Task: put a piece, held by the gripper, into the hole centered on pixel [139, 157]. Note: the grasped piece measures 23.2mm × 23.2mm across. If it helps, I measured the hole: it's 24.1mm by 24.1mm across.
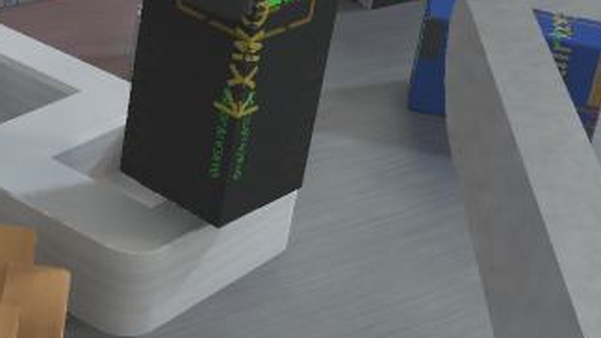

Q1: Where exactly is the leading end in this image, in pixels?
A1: (210, 182)

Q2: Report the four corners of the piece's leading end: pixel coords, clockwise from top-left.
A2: (123, 174), (204, 140), (296, 190), (217, 228)

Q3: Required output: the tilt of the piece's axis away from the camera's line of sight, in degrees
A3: 60

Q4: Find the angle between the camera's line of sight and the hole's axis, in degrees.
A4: 63

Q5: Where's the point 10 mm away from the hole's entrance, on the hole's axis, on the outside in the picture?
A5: (146, 109)

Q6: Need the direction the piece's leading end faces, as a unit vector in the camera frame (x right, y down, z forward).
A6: [-0.12, 0.88, 0.46]

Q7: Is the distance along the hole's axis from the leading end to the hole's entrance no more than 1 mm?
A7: No

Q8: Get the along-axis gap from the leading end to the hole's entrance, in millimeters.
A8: 4.3

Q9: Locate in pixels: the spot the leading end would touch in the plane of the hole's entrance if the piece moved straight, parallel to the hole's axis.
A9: (206, 203)

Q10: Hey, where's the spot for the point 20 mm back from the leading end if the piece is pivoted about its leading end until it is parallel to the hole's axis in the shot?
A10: (226, 80)

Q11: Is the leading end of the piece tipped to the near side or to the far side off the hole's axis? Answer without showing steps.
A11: Far side

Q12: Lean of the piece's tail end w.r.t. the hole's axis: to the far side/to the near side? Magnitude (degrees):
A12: 2 degrees to the near side

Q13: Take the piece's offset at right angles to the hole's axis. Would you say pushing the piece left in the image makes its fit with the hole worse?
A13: No

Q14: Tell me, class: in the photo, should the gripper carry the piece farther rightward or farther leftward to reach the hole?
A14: It should carry it farther leftward.

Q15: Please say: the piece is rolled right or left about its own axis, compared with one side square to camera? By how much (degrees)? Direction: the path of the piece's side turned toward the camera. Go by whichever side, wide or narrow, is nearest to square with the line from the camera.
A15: 36 degrees left

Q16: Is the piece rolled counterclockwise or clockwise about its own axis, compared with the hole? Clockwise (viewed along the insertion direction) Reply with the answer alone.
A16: Clockwise

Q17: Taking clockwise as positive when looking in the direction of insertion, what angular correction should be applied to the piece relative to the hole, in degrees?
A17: -4°

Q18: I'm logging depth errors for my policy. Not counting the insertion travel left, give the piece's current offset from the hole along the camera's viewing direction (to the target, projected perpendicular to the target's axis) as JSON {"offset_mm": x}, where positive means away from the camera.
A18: {"offset_mm": -13.8}

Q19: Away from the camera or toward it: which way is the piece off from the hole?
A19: toward
